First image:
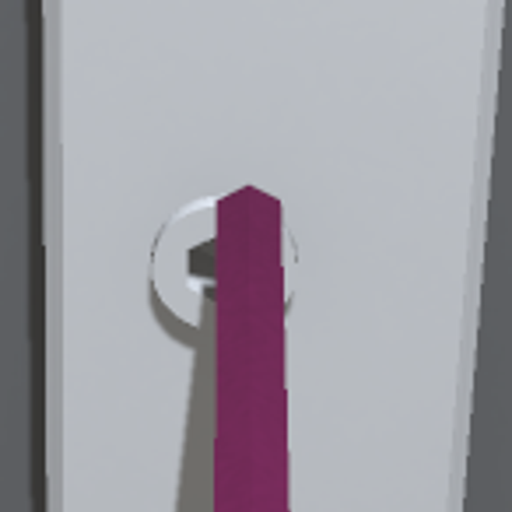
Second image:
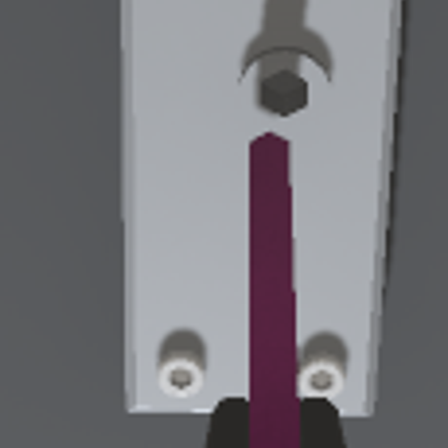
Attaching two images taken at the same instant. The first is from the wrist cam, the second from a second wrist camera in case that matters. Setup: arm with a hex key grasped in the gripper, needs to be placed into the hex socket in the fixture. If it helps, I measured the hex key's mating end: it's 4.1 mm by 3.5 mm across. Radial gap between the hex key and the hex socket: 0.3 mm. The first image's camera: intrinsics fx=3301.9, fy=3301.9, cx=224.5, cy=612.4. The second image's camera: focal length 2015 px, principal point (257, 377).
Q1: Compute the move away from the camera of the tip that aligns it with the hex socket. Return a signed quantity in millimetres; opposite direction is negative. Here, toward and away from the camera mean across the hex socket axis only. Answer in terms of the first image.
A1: 4.6

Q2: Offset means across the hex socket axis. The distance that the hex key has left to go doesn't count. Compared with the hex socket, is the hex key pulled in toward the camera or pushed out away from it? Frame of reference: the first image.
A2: Pulled in

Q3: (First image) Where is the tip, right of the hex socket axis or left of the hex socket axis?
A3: right

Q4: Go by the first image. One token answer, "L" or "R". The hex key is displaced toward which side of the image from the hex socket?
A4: R

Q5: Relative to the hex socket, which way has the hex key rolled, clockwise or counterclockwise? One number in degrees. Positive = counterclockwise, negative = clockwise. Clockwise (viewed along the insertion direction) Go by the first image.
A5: 2

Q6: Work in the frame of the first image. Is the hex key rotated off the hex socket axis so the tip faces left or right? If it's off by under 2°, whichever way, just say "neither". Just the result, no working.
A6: neither
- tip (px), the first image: (248, 215)
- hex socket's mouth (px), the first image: (224, 269)
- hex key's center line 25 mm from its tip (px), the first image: (251, 468)
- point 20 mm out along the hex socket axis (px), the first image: (224, 467)
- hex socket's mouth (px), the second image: (284, 93)
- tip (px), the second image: (269, 150)
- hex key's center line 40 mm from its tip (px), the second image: (274, 393)
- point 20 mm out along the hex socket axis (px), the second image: (288, 196)
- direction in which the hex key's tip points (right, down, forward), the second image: [0.00, -0.54, 0.84]
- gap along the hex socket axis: 2.1 mm
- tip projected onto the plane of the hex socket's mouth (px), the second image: (269, 140)
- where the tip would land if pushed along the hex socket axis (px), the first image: (248, 196)

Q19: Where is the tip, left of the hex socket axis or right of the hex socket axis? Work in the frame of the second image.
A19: left

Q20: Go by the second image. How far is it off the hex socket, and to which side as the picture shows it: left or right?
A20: 1.4 mm to the left
